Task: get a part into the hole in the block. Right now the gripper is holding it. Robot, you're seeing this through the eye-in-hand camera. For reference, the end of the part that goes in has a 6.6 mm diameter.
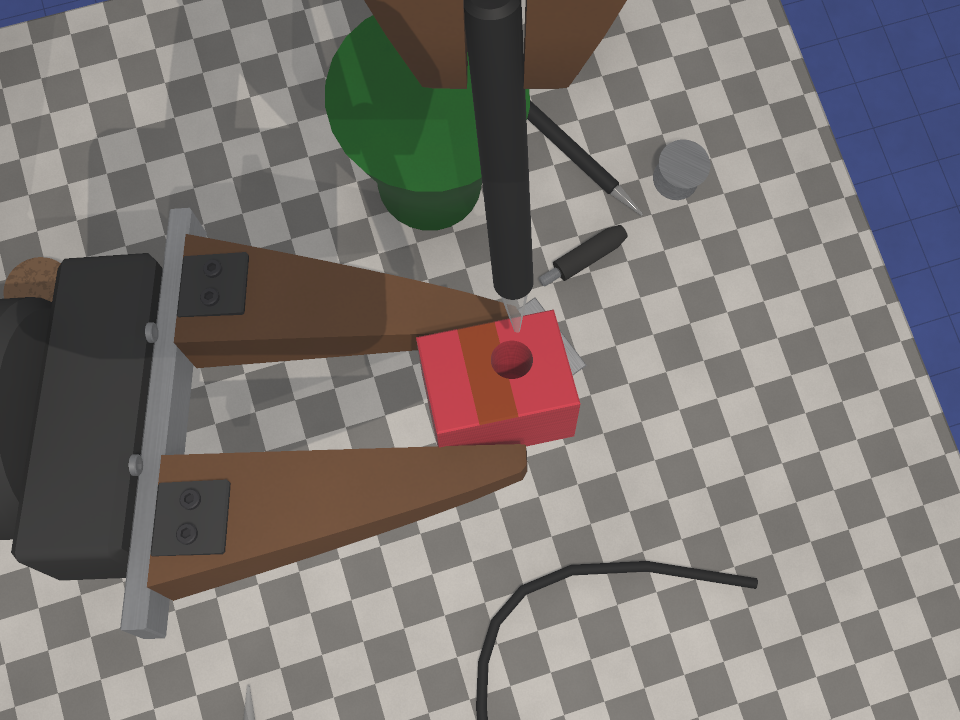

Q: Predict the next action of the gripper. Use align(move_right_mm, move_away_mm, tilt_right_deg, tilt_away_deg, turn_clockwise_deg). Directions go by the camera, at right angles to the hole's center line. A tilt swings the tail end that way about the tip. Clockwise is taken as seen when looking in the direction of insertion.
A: align(-0.9, -1.7, 3, -2, 0)

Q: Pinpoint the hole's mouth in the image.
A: (511, 359)

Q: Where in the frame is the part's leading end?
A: (517, 330)

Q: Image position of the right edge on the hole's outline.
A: (533, 360)

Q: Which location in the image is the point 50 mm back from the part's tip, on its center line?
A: (506, 196)

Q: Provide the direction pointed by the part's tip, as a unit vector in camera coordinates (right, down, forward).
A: [0.07, 0.45, 0.89]

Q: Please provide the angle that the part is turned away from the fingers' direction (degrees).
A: 4°

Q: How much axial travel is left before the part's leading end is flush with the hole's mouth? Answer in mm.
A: 12 mm

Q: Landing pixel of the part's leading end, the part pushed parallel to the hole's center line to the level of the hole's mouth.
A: (516, 352)

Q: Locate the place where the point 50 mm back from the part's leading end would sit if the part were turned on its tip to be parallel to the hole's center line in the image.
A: (522, 204)
